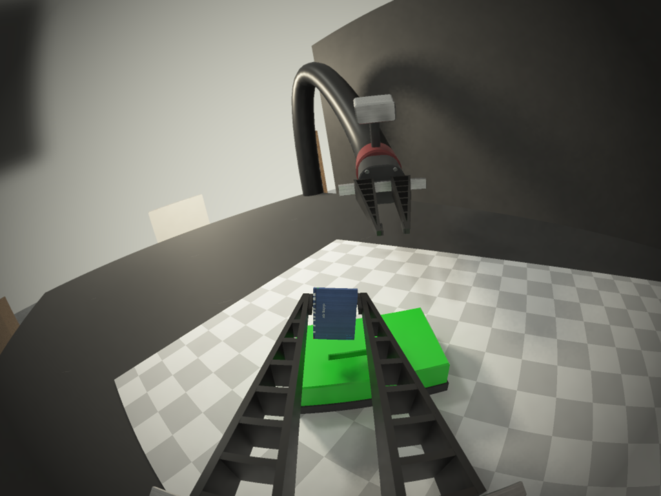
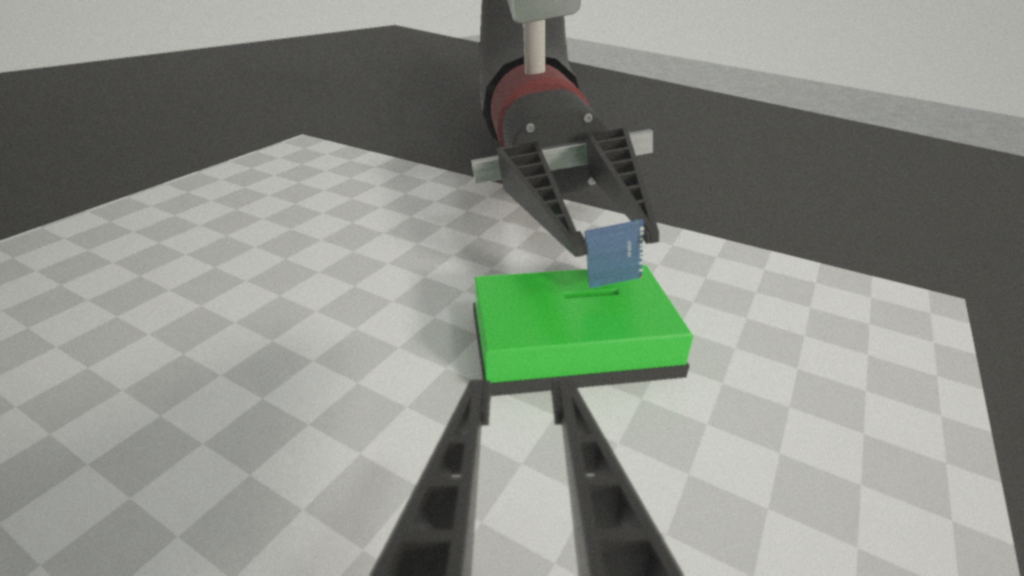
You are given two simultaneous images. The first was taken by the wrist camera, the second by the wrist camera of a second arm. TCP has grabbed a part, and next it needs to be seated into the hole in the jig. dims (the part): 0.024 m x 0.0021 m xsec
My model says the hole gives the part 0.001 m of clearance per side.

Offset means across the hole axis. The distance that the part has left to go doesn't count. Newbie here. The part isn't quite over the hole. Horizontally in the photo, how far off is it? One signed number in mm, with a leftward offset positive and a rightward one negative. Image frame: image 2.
-10.1 mm

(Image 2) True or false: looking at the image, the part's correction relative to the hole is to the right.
False

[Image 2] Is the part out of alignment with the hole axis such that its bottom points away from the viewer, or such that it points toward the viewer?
Away
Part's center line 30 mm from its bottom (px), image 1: [335, 291]
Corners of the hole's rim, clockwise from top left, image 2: [562, 293], [616, 289], [619, 294], [564, 298]
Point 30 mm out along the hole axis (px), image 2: [597, 236]
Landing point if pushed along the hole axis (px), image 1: [336, 350]
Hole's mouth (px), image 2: [591, 293]

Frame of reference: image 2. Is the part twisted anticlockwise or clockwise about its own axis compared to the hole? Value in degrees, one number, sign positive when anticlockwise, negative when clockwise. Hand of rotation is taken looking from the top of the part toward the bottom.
-2
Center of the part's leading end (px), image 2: [615, 281]
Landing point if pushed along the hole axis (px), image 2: [612, 298]

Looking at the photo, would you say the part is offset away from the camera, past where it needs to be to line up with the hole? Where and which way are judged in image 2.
No

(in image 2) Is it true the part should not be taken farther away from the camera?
No

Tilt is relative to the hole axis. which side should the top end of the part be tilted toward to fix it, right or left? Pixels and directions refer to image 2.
right
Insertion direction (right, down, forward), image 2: [-0.01, 0.83, 0.56]
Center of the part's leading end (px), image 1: [333, 338]
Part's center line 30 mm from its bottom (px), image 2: [614, 229]
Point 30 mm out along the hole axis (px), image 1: [344, 314]
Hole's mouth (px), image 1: [351, 354]
